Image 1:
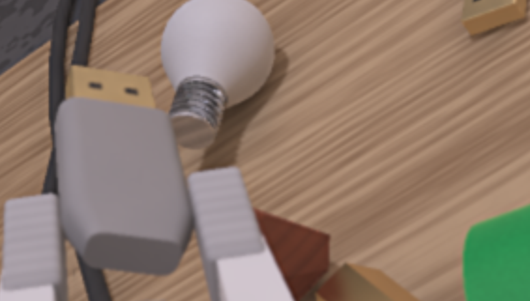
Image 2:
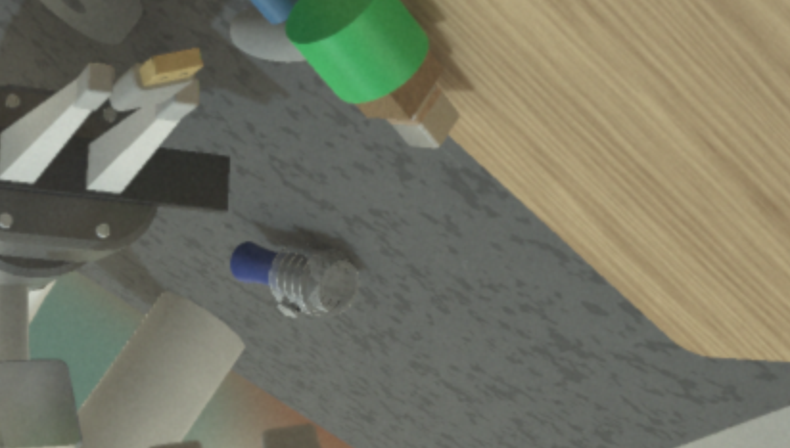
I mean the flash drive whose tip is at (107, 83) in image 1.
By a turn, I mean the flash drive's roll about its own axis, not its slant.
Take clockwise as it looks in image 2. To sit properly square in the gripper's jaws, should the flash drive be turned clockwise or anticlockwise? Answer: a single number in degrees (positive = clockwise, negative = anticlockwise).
+19
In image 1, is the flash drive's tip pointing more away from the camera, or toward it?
away
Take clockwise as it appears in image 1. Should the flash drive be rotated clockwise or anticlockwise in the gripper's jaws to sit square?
anticlockwise
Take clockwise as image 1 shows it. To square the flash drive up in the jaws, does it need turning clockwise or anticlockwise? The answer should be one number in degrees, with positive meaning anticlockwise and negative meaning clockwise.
+19
